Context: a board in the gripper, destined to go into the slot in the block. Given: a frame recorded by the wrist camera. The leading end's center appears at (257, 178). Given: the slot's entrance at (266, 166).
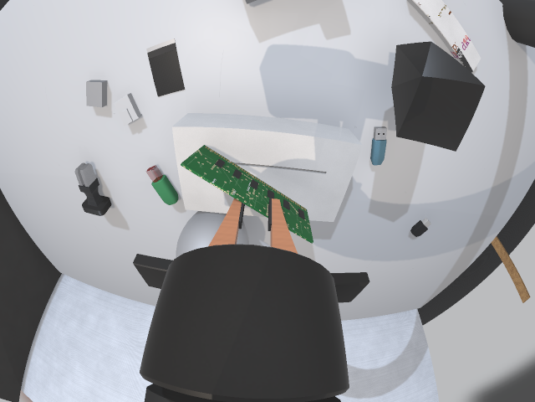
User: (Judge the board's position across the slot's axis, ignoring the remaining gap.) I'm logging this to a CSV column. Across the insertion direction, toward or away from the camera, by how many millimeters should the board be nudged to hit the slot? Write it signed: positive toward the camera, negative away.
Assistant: 7.7
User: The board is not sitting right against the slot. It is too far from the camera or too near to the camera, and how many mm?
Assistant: Too far from the camera, by 7.7 mm.
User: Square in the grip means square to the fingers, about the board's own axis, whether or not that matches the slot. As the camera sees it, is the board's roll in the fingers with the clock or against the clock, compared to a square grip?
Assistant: with the clock
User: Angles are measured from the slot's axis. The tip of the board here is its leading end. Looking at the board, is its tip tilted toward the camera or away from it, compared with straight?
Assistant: away
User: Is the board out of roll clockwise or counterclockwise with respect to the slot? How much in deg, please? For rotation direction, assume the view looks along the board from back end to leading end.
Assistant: clockwise, 28°
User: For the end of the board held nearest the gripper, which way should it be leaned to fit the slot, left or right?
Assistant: right
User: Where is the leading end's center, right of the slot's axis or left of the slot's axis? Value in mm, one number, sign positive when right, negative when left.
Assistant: -6.1
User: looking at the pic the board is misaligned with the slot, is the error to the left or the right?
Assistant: to the left
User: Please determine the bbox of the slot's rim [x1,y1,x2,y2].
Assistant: [207, 160, 324, 173]
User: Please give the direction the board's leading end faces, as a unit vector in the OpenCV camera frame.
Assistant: [0.05, -0.49, 0.87]
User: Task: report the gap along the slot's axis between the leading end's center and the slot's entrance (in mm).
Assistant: 6.3 mm
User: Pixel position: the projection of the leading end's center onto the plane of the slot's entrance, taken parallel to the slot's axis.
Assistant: (257, 174)
